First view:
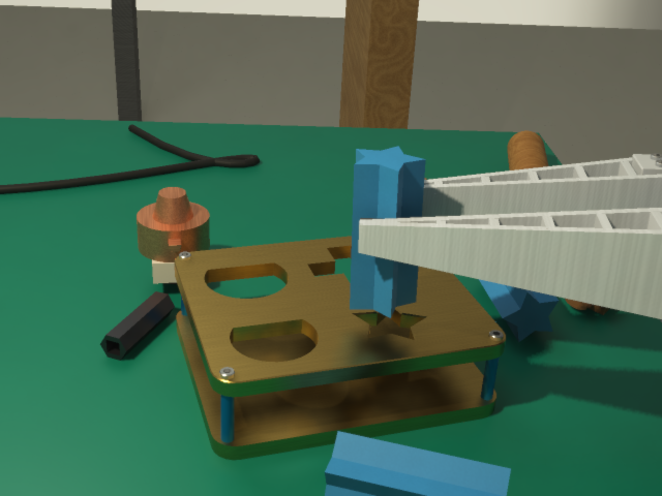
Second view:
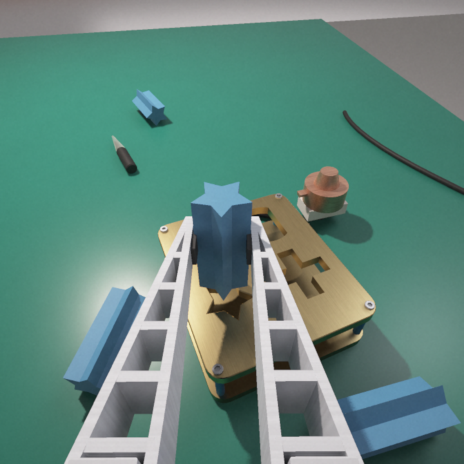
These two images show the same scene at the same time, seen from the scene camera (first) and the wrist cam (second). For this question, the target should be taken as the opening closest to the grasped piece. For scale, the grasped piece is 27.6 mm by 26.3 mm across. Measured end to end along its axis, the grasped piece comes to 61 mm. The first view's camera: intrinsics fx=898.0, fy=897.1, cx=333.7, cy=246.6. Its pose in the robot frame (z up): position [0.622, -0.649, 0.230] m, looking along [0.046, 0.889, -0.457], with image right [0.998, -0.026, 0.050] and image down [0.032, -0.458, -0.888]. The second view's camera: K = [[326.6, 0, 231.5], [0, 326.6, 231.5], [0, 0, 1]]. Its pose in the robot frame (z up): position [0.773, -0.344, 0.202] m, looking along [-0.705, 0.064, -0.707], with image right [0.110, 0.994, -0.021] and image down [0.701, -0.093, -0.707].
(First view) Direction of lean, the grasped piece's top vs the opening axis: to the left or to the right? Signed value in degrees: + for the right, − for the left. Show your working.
Tip at [379, 300]
50 mm back along its center line: [385, 184]
If it were straight, that would be at [389, 186]
The difference has a component of 4.4 px to the left
At about 2.66 px/mm, that's 4.4 / 2.66 = 1.7 mm
Its top leans asin(1.7 / 50) = 2° that way, so its tip points to the right
Answer: -2
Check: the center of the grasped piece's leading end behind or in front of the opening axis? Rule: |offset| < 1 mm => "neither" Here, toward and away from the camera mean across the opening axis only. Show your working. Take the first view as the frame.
The first view: tip at [379, 300], opening at [390, 321]
The second view: tip at [223, 280], opening at [228, 298]
Let g be the gap along the axis, d the offset away from the first view's camera, and s the offset to the right in the first view
s ≈ -5.0 mm
In the first view it looks 8.0 mm out along the axis: 0.85 g + 0.52 d = 8.0
In the second view it looks -2.1 mm across the axis (right is positive): 1.0 d - 0.06 s = -2.1
Solving: g = 10.9 mm, d = -2.4 mm
Answer: in front
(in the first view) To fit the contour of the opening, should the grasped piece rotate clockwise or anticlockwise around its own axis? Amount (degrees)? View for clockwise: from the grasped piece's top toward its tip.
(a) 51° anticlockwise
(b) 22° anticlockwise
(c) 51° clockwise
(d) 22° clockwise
b
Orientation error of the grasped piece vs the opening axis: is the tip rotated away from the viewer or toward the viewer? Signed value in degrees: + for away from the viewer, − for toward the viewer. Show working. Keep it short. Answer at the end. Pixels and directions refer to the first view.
If it were straight, the grasped piece would be seen about 60° from end-on
It's seen about 61° from end-on
Its top leans 61 - 60 = 1° away from the viewer, so its tip points toward the viewer
Answer: -1
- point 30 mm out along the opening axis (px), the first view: [396, 256]
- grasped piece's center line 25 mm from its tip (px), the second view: [222, 250]
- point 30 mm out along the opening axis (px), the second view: [226, 266]
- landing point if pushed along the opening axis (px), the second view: [224, 291]
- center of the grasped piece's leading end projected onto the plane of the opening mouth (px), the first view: [377, 323]
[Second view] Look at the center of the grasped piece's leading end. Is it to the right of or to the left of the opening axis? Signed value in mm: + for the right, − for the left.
-2.0
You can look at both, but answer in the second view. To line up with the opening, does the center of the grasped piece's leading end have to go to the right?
yes
